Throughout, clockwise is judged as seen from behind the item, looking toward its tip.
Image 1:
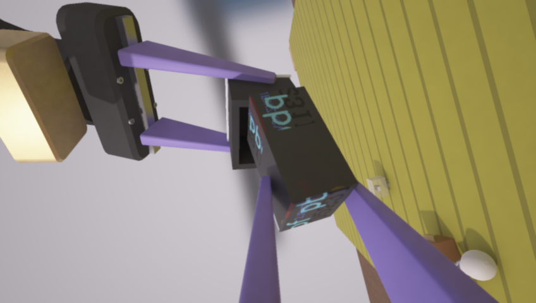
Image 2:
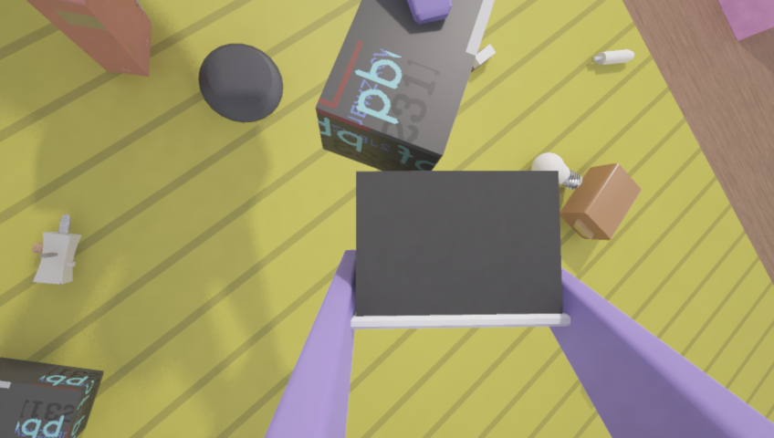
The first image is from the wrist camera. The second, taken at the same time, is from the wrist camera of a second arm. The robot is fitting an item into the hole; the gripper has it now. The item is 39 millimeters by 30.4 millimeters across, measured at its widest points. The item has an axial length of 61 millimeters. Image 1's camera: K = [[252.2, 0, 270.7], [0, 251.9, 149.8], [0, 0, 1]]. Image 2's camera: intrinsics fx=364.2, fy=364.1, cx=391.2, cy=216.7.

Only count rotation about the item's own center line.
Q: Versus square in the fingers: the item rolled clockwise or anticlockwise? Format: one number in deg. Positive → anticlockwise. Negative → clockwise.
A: -6
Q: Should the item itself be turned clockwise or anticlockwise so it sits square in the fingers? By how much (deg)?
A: 6° anticlockwise
